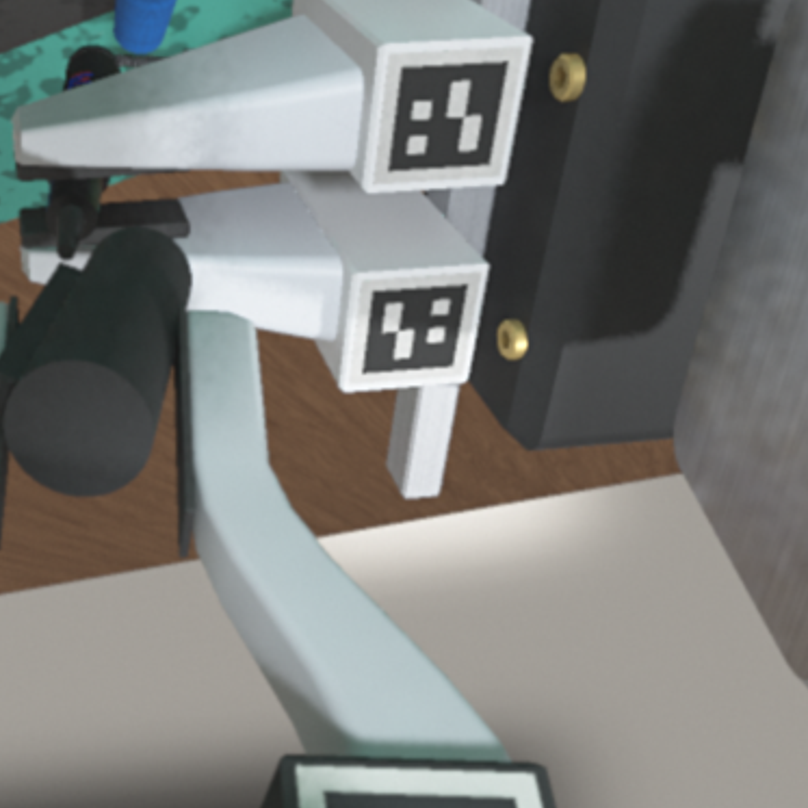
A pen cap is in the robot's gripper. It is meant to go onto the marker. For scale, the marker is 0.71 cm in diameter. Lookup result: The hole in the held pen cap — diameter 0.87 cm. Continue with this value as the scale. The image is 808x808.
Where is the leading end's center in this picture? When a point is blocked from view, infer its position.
(139, 278)

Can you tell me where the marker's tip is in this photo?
(66, 252)

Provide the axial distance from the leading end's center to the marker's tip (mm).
1.9

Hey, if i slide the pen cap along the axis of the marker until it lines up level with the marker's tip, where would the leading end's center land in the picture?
(139, 270)

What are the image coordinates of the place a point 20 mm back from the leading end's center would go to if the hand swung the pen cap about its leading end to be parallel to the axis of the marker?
(137, 374)

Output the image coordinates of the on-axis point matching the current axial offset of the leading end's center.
(65, 260)

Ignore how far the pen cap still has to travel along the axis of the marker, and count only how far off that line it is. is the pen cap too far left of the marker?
no

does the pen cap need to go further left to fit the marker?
yes

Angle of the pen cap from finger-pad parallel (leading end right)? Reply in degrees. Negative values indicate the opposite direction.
9

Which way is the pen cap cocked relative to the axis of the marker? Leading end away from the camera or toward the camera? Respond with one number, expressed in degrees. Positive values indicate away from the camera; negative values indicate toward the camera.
9

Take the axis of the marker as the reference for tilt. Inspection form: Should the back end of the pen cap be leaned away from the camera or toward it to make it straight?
The back end should be leaned 9° away from the camera.

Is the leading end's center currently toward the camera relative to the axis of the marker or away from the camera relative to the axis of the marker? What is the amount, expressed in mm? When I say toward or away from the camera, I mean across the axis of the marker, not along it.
1.5 mm away

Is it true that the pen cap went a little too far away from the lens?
Yes
